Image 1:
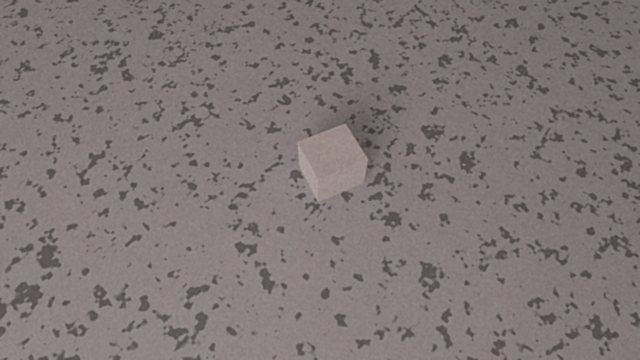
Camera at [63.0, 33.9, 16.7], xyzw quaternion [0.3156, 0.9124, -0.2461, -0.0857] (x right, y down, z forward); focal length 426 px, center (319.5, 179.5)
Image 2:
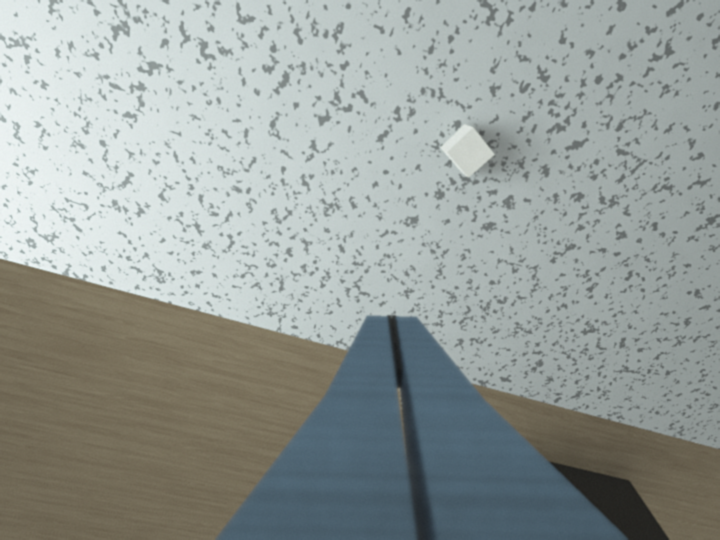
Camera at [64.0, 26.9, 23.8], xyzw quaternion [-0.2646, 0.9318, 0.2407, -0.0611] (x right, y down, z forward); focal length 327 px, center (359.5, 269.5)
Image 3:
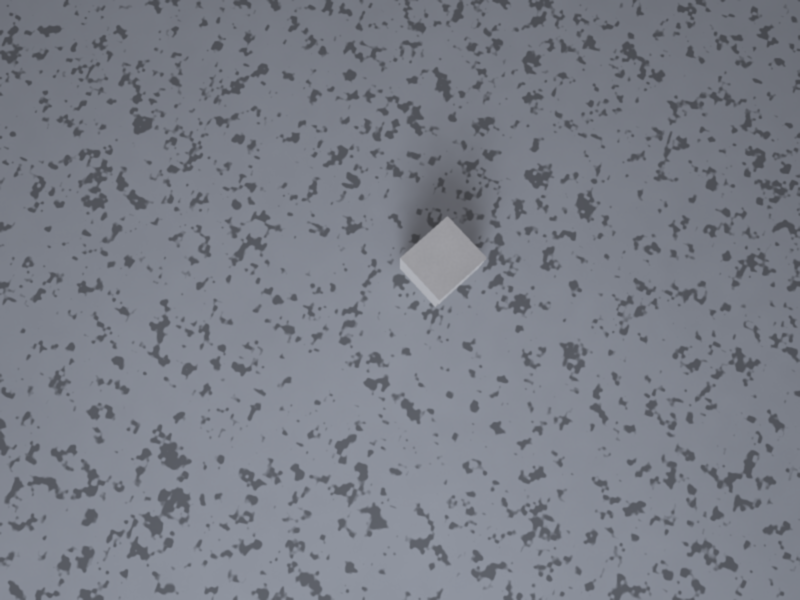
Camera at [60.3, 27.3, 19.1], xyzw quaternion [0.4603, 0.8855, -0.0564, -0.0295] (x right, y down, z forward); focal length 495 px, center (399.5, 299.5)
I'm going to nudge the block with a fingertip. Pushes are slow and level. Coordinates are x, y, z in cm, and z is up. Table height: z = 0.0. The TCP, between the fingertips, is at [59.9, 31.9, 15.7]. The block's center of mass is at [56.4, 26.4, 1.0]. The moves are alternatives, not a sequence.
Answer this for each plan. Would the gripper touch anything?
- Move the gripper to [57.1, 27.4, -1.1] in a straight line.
Yes
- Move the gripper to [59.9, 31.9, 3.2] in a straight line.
No
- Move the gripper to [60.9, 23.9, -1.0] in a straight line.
Yes
